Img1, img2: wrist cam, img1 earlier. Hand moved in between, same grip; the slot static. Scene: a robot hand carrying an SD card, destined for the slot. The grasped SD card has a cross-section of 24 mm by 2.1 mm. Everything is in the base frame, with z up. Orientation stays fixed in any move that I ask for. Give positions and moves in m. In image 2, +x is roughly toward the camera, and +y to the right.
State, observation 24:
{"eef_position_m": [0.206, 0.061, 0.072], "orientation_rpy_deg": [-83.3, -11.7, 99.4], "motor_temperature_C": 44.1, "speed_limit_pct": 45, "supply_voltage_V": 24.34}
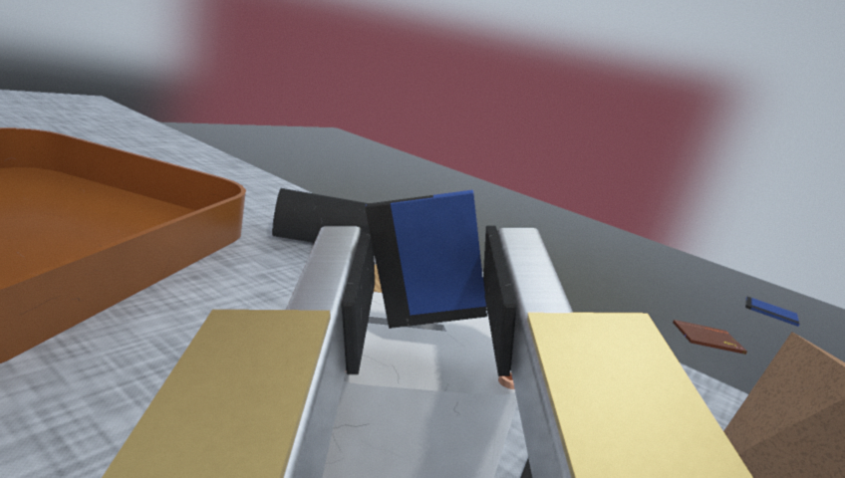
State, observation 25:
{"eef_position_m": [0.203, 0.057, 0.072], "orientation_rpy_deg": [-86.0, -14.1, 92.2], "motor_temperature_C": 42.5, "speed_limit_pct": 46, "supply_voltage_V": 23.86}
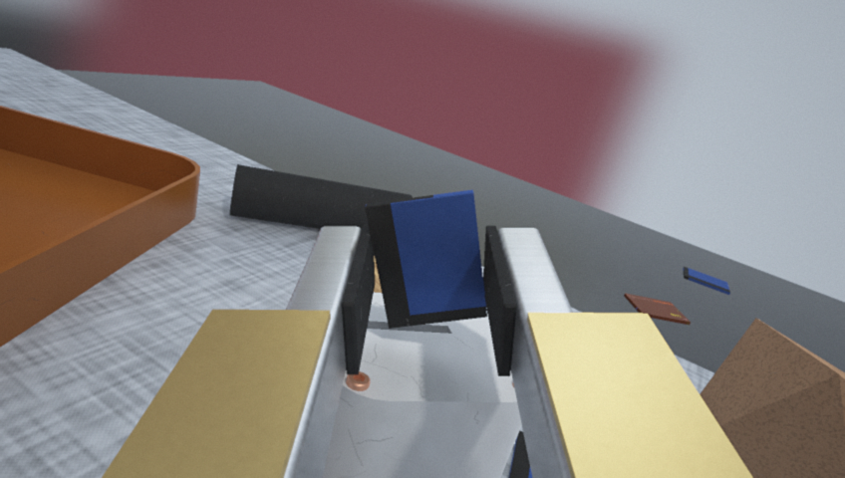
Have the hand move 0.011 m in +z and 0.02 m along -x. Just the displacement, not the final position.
[-0.020, 0.000, 0.011]
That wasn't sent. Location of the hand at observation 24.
[0.206, 0.061, 0.072]
